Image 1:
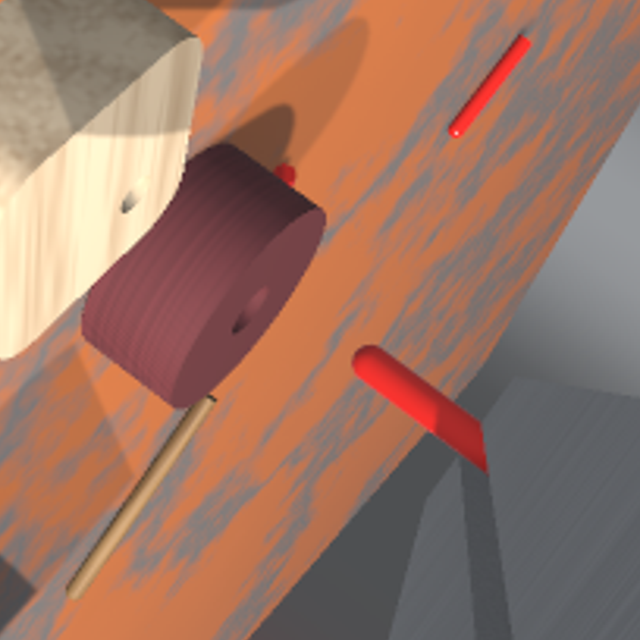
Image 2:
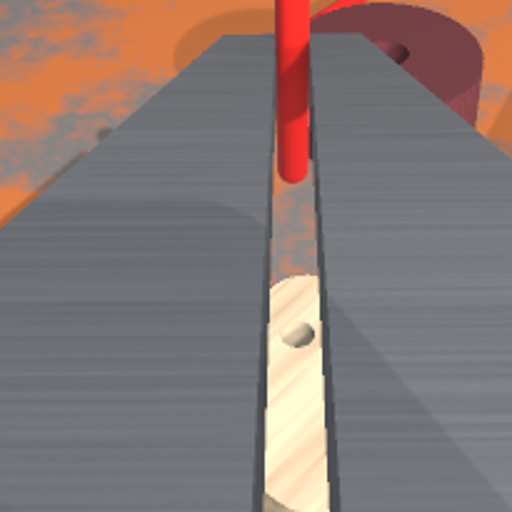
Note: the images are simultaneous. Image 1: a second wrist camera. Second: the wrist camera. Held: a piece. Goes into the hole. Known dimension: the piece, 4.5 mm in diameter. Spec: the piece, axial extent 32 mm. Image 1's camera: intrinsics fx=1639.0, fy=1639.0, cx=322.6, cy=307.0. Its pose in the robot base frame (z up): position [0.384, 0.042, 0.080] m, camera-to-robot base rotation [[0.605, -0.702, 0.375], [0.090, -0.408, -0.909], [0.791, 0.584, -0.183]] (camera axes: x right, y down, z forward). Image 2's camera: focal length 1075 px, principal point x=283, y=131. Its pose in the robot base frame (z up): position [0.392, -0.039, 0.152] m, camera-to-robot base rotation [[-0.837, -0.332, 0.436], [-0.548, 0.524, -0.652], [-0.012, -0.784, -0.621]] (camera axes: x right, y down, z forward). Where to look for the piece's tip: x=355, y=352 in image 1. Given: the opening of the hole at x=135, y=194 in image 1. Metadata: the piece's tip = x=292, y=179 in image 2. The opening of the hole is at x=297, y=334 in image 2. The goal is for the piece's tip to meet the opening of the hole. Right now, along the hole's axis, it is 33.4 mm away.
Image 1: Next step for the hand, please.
It's lined up and straight, so push it straight in.
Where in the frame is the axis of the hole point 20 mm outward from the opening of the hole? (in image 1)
x=264, y=289
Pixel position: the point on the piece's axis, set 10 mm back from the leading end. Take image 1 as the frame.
x=423, y=402
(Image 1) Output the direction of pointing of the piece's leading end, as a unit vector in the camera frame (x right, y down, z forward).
[-0.79, -0.59, 0.19]
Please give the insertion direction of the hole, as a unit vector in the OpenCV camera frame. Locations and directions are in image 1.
[-0.79, -0.58, 0.18]
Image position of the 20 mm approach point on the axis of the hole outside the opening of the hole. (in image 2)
x=296, y=246
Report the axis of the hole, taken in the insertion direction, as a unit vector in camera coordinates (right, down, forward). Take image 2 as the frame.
[0.01, 0.78, 0.62]
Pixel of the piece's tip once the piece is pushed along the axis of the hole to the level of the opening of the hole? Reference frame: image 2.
x=294, y=334
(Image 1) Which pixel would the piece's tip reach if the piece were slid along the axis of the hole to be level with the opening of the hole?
x=138, y=190
